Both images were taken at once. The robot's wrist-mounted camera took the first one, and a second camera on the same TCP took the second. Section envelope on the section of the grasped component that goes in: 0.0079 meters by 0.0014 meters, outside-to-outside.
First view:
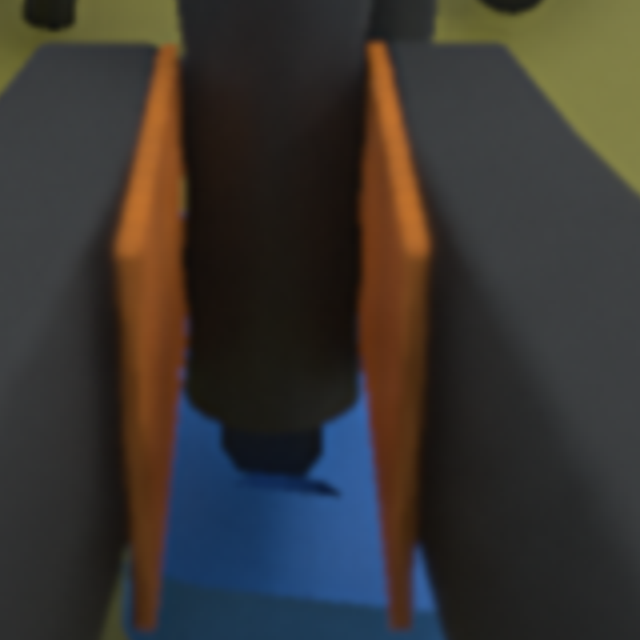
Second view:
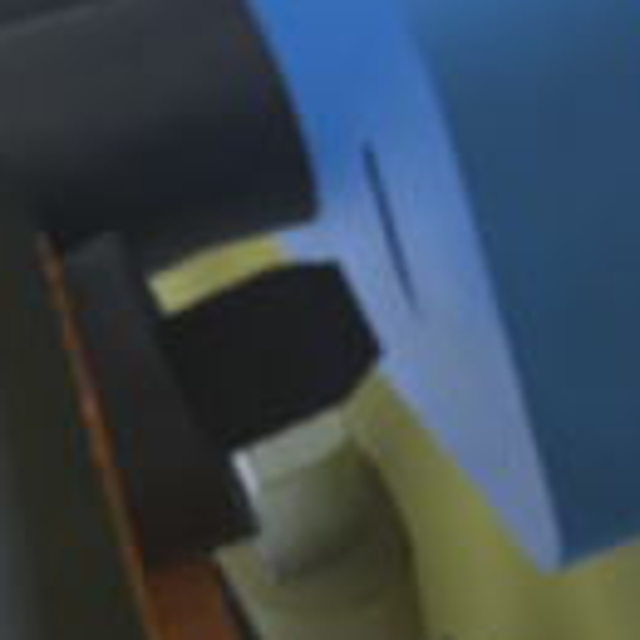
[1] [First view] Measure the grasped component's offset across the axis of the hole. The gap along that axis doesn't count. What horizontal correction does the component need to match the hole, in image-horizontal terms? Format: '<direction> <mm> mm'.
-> right 1.4 mm
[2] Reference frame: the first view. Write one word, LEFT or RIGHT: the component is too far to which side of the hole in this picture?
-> LEFT
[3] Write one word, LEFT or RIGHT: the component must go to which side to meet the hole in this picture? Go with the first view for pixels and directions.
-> RIGHT
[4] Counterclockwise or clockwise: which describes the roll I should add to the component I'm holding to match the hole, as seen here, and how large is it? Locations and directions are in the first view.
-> Counterclockwise, 9.8°.
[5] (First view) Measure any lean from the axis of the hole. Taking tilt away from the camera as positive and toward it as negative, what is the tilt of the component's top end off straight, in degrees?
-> +5.9°
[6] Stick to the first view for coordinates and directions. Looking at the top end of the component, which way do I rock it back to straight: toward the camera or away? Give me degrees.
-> Toward the camera, 5.9°
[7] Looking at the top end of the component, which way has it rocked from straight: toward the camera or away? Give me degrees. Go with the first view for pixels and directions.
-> Away from the camera, 5.9°
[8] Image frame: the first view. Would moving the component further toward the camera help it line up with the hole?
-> No
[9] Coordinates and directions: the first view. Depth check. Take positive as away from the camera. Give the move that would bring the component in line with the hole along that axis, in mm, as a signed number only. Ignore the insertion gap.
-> +1.9
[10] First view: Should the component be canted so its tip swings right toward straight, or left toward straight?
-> Left
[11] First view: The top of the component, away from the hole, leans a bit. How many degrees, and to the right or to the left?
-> 9.2° to the left
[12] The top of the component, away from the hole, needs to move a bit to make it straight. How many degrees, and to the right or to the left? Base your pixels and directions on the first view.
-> 9.2° to the right
